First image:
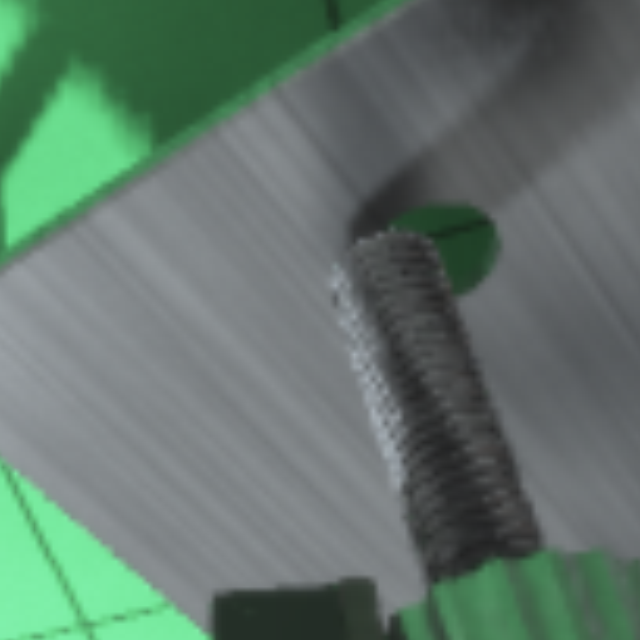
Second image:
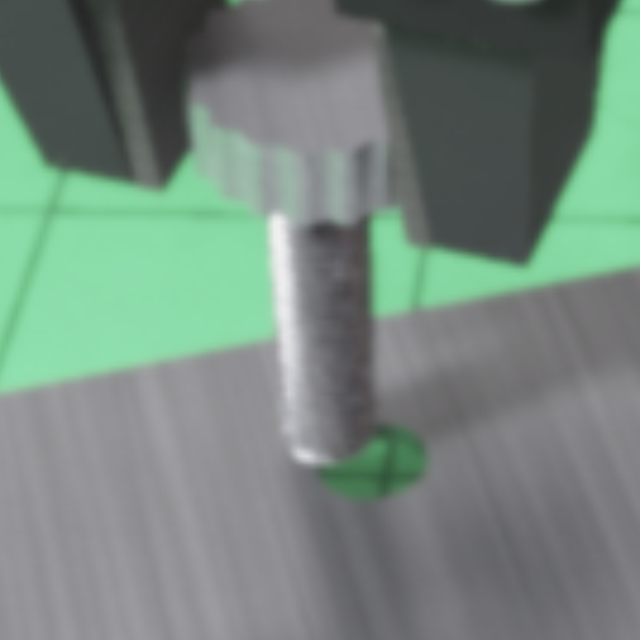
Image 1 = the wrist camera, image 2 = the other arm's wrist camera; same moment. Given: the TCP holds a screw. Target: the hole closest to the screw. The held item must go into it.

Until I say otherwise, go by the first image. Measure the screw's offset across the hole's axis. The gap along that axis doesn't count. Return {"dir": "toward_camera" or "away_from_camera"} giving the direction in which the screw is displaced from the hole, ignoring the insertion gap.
{"dir": "toward_camera"}
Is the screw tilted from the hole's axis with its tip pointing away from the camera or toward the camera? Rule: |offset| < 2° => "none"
toward
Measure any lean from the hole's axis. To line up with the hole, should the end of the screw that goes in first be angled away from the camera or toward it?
away
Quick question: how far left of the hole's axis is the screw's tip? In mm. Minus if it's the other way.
3.7
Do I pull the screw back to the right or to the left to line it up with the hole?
right
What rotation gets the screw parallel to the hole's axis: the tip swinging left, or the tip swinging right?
right
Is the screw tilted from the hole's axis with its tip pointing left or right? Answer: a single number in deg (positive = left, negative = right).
5
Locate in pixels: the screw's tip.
(383, 268)
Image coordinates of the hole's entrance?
(434, 255)
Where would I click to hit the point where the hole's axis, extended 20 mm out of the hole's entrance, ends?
(483, 456)
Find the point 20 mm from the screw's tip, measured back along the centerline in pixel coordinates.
(457, 485)
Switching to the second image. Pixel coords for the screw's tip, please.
(328, 431)
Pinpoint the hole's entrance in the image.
(372, 460)
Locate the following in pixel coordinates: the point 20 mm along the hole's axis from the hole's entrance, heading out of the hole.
(351, 271)
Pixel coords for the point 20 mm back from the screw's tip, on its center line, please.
(322, 258)
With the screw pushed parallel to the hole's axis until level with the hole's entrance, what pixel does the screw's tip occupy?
(330, 446)
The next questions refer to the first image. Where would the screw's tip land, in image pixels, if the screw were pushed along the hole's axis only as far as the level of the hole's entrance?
(379, 252)
